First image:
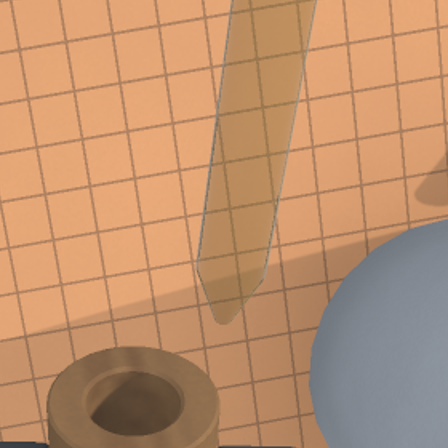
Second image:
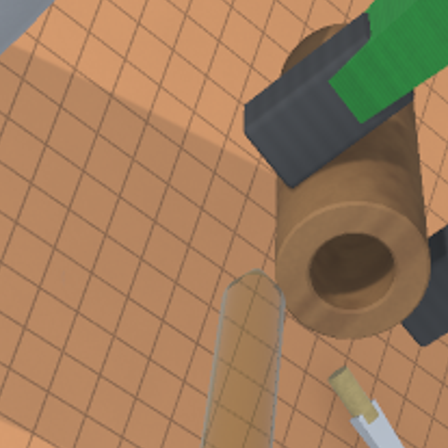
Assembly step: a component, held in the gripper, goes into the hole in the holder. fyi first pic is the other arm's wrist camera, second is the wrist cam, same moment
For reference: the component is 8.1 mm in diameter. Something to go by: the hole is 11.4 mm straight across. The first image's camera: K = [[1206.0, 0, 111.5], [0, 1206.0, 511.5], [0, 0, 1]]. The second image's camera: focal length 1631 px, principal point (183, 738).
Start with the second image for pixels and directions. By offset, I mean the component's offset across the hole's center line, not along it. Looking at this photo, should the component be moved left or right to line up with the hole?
It should be moved right.

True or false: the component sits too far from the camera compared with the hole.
False

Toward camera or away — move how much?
3.8 mm away from the camera.

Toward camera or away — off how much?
3.8 mm toward the camera.

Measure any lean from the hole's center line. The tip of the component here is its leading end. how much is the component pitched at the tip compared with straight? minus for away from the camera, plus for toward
-2.8°

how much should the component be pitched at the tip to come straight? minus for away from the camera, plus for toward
+2.8°

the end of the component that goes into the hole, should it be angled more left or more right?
left

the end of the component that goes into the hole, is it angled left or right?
right

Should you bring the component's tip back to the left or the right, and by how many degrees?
The left, 2.3°
